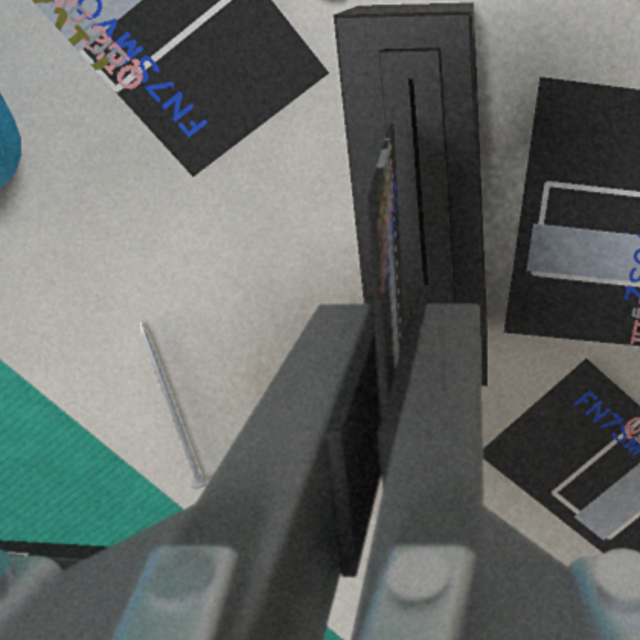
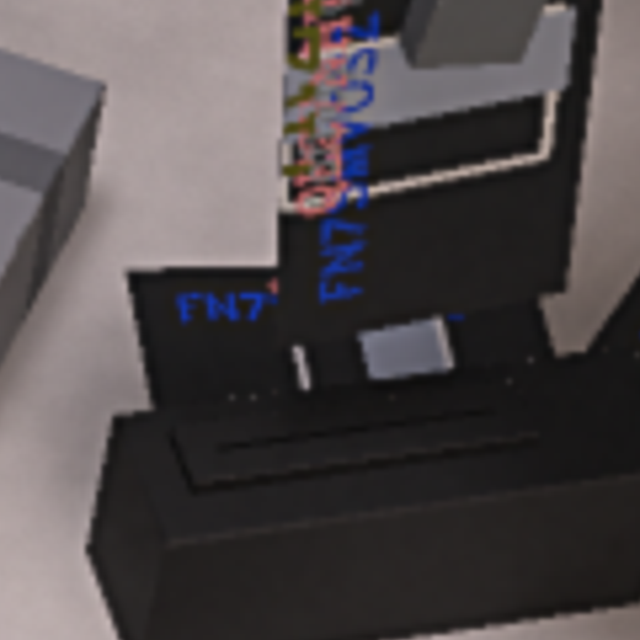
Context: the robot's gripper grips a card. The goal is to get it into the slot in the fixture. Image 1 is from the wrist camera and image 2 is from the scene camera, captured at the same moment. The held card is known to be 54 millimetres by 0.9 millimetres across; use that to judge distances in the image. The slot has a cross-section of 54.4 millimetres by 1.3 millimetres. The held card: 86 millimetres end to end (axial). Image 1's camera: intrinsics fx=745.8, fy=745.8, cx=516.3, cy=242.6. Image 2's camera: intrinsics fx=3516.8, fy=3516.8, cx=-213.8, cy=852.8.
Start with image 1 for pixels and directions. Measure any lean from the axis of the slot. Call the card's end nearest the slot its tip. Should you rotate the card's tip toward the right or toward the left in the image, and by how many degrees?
Toward the right, 3°

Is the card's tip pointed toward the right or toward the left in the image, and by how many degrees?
Toward the left, 3°

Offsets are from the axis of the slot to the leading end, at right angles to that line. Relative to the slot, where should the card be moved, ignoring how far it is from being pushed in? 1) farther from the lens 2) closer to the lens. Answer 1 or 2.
2

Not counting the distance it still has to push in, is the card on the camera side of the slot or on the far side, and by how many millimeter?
On the far side, 5 mm.

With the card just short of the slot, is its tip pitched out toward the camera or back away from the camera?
Back away from the camera

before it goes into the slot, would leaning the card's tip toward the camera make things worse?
no

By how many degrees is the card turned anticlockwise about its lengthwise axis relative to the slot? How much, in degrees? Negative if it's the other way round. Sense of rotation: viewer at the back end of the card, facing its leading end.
-1

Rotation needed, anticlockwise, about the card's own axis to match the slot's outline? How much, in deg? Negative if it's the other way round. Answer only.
1
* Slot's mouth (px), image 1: (418, 187)
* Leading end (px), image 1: (398, 247)
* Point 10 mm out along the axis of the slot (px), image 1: (415, 198)
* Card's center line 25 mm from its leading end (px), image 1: (396, 280)
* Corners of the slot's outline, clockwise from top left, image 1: (408, 82), (414, 82), (428, 281), (423, 281)
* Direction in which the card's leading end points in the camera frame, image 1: [-0.14, -0.24, 0.96]
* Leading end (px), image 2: (419, 320)
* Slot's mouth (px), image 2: (356, 429)
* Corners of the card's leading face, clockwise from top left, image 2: (279, 347), (557, 291), (558, 294), (281, 350)
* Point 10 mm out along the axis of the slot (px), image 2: (367, 391)
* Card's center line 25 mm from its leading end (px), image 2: (429, 210)
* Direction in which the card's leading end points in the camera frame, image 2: [0.07, 0.64, 0.76]
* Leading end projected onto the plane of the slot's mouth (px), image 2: (386, 435)
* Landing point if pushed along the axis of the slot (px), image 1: (410, 205)
